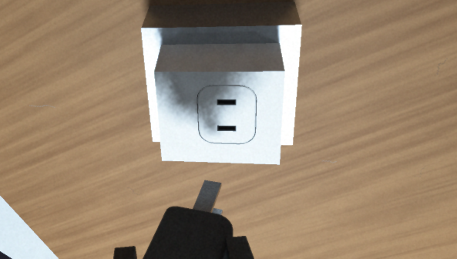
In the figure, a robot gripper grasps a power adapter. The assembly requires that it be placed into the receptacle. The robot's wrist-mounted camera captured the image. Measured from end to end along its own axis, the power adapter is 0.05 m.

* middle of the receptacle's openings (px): (226, 115)
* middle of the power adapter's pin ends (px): (213, 195)
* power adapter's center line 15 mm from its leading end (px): (203, 223)
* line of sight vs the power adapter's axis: 43°
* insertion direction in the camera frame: [0.16, -0.50, 0.85]
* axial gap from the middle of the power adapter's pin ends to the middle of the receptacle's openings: 0.0272 m
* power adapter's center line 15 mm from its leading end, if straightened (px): (212, 226)
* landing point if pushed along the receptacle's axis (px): (215, 149)
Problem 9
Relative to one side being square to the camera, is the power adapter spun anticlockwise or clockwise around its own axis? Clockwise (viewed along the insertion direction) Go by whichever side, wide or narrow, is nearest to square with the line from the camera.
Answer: anticlockwise
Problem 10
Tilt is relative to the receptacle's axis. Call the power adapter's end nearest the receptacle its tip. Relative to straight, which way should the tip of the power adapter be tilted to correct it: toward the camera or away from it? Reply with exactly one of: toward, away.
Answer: toward
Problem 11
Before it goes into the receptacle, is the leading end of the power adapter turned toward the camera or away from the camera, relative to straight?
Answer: away
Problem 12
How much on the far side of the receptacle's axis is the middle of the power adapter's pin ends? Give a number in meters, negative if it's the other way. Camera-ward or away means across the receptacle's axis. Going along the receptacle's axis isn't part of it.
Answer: 0.0176
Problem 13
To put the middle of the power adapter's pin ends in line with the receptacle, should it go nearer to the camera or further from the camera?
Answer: nearer
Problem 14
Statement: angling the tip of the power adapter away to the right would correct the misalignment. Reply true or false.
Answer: false
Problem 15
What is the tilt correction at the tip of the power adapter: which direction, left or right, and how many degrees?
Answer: Left, 12°
